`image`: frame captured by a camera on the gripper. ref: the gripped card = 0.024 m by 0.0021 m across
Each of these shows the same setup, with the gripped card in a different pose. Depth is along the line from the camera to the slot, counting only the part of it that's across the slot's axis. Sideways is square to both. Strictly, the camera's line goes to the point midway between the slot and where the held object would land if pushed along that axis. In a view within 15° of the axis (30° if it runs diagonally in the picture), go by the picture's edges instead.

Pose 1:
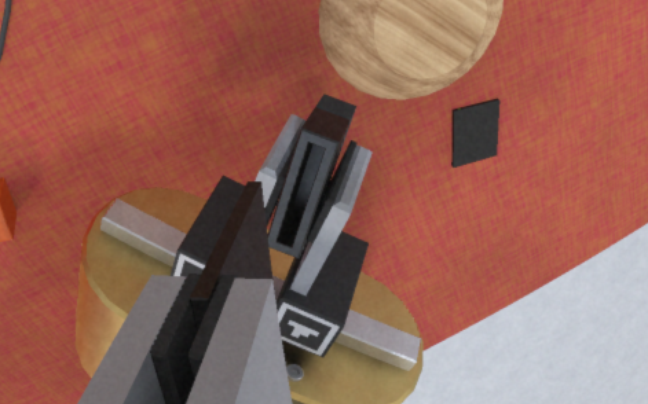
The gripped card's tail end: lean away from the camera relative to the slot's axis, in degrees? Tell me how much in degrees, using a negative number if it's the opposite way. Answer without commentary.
-5
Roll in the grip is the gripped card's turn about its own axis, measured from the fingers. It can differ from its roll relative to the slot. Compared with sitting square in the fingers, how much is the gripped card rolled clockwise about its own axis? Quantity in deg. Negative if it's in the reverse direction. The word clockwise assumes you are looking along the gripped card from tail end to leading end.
0
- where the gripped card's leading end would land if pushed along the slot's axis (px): [313, 157]

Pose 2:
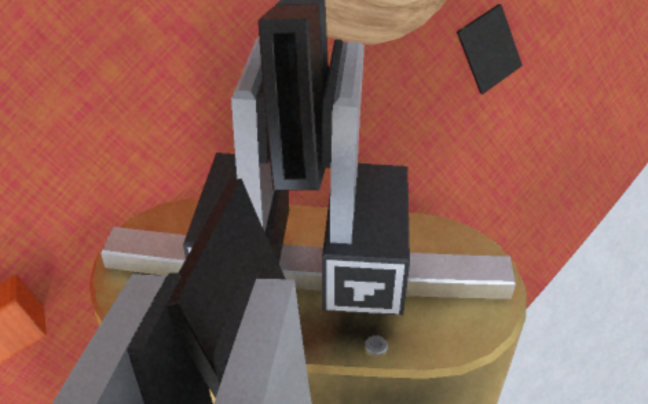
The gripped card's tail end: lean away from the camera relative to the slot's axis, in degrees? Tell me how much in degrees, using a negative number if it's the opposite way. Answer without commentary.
0
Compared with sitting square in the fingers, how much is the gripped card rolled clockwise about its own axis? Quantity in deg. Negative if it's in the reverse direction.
-16
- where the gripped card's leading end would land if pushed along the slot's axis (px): [282, 199]

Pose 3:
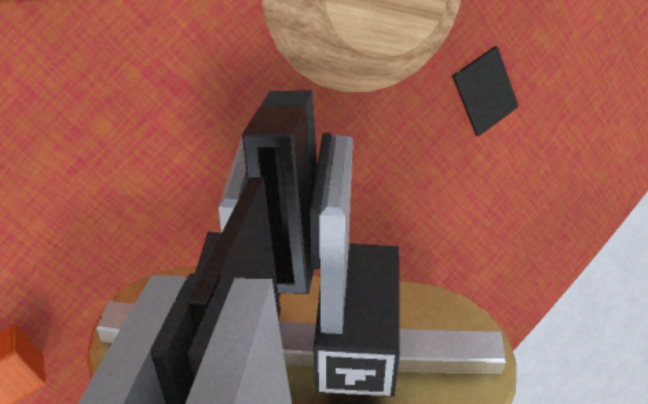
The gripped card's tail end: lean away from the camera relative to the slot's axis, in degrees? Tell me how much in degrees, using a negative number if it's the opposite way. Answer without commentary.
0
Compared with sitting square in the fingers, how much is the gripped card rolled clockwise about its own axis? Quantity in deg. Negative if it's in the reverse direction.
0
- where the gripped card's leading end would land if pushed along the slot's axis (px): [275, 219]

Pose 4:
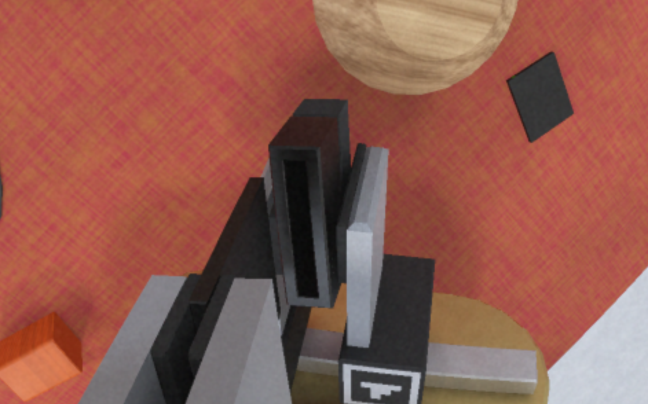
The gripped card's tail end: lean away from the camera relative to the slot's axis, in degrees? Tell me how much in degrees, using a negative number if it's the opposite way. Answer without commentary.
-3
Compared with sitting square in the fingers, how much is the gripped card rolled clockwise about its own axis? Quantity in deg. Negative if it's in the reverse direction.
0
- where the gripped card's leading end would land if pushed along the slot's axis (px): [278, 225]

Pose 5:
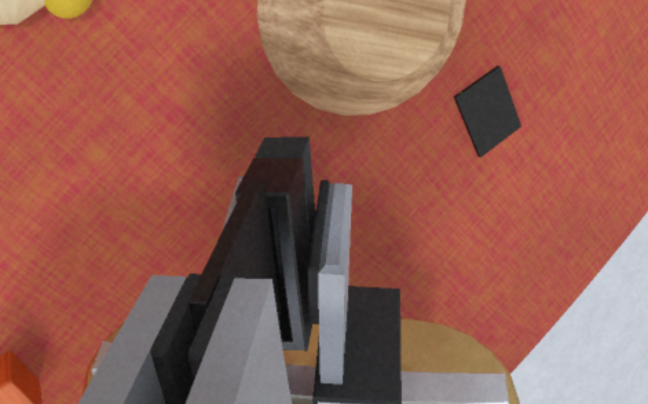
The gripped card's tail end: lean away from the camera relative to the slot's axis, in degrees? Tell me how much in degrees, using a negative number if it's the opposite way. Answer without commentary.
0
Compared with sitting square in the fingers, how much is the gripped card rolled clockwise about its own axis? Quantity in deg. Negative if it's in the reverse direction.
0
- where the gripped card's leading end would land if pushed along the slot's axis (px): [266, 244]

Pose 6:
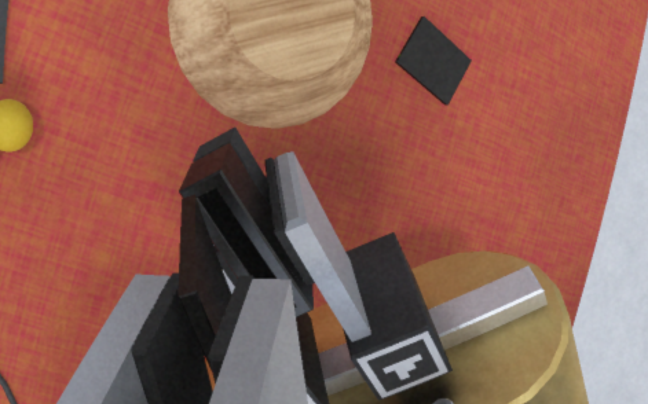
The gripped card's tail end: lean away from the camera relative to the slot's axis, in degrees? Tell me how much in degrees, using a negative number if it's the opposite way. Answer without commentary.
-6
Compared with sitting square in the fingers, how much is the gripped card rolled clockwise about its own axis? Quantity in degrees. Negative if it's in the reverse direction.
-12
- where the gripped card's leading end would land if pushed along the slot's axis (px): [219, 242]

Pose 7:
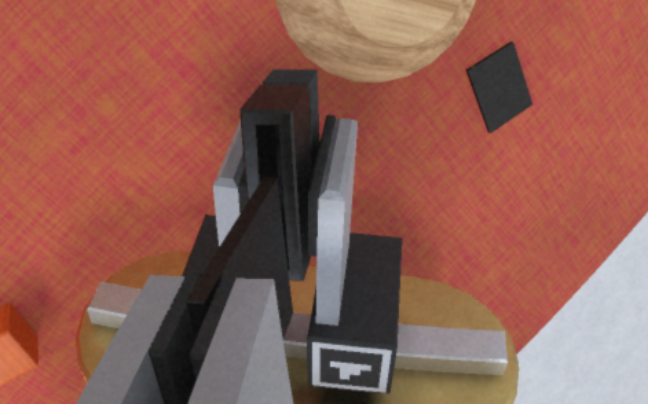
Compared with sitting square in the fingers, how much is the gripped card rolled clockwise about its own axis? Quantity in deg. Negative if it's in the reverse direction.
0
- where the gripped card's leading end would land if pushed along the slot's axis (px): [286, 229]

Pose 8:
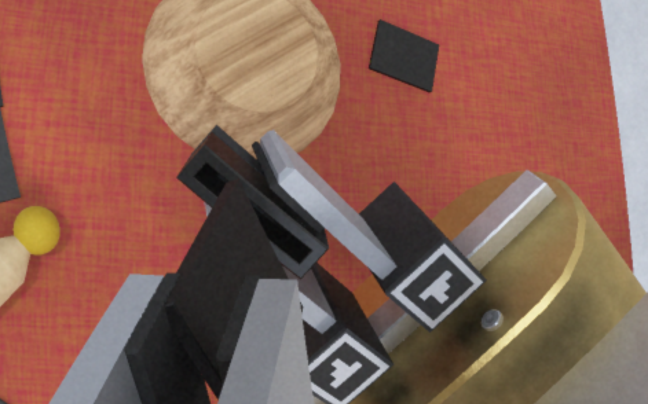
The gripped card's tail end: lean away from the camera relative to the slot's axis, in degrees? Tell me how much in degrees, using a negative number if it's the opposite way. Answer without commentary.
12
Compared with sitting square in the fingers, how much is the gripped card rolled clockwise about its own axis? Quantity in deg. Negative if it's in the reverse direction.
-18
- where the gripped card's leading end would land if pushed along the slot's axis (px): [267, 210]
